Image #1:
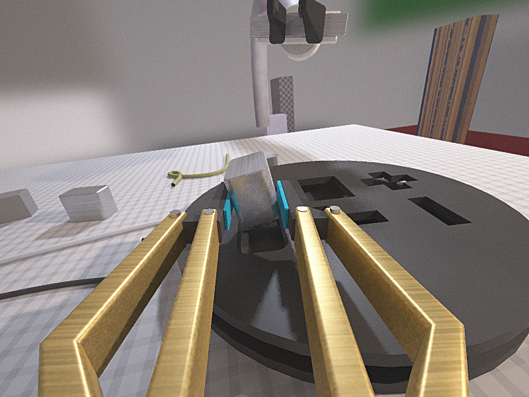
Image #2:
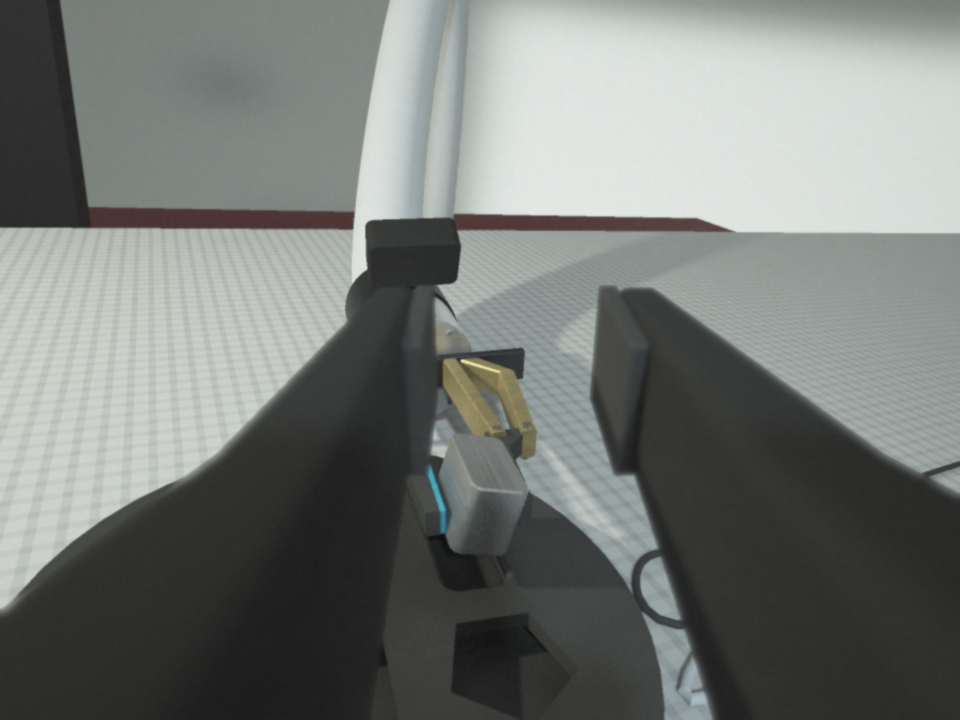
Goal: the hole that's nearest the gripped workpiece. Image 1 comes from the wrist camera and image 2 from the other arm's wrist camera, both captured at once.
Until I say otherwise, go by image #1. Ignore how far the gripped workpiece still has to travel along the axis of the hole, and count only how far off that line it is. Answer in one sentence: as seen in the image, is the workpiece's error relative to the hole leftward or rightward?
Its error is rightward.
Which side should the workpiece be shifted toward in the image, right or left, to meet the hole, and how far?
Left, 1.1 mm
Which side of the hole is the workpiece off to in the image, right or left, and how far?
Right, 1.1 mm
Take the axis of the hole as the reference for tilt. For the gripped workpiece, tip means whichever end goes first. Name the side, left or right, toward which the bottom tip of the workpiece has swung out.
right
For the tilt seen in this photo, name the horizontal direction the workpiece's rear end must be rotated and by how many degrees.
Right, 10°
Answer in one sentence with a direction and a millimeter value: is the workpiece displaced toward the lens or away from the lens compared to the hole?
It is displaced 1.6 mm away from the lens.
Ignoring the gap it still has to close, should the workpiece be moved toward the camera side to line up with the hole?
Yes
